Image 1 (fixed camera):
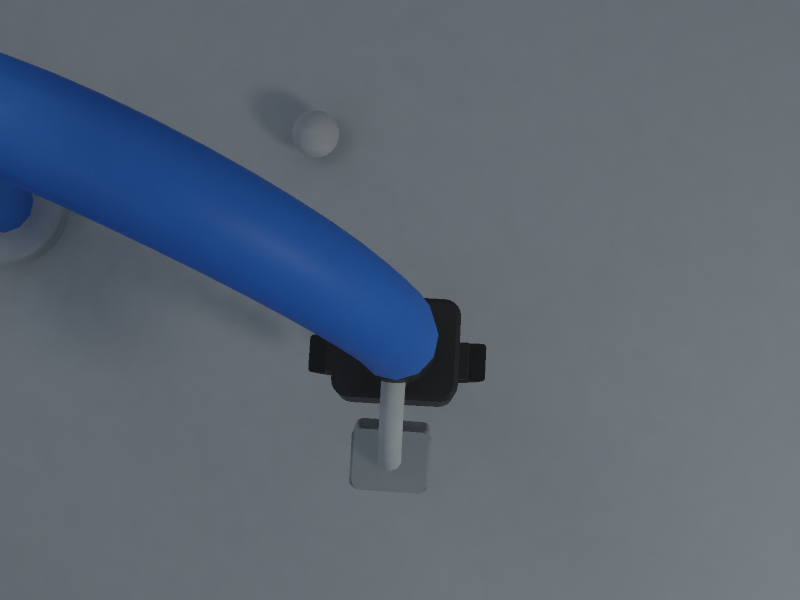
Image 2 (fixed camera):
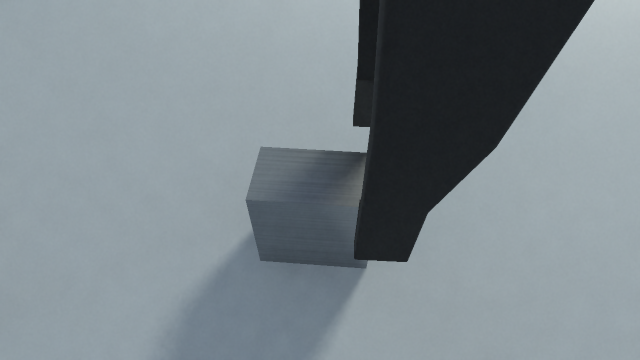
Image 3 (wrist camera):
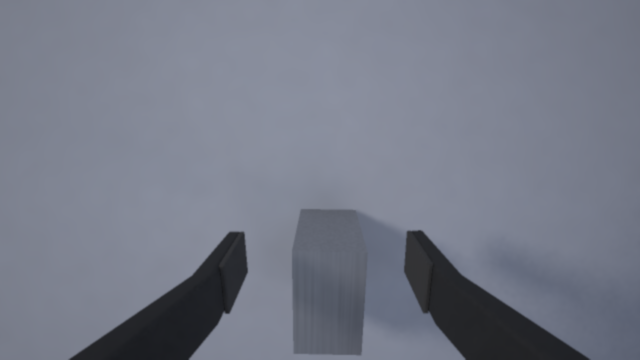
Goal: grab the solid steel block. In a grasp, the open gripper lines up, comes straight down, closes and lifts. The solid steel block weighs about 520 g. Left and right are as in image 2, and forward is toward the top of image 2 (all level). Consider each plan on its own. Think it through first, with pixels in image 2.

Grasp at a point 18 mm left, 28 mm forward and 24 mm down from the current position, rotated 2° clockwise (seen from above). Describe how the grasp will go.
Open fingertips: (322, 218) and (333, 129)
Their height above the table: 21 mm
Way in: a finger hits the solid steel block at (344, 184).
Answer: A finger hits the solid steel block on the way in.

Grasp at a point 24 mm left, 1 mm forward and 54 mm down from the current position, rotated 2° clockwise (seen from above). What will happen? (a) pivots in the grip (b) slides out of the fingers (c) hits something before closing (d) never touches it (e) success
Open fingertips: (310, 306) and (322, 200)
Their height above the table: -9 mm
Way in: a finger hits the table at (329, 300).
Answer: c

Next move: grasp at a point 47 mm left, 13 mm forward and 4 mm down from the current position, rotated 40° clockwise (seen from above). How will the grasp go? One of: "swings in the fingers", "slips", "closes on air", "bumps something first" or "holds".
Open fingertips: (202, 202) and (313, 128)
Their height above the table: 40 mm
Way in: clear.
The fingers overlap it by 5 mm from their tips.
They meet a corner or a slope.
That's too steep for friction to hold.
Answer: slips

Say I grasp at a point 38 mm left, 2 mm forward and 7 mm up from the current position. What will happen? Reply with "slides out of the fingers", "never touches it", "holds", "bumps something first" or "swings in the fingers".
Open fingertips: (266, 228) and (288, 113)
Their height above the table: 51 mm
Way in: clear.
Between the pads: nothing. They close 6 mm short of it.
Answer: never touches it

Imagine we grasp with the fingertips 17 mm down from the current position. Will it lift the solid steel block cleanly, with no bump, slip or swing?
Open fingertips: (374, 268) and (368, 154)
Their height above the table: 27 mm
Way in: clear.
The fingers overlap it by 18 mm from their tips.
Width at the pads: 28 mm
Once gripped, the pads press on it head-on.
Weight: about 520 g
Center of mass: (315, 209), 22 mm horizontally from the middle of where it's gripped
The pads can hold that.
Answer: Yes.
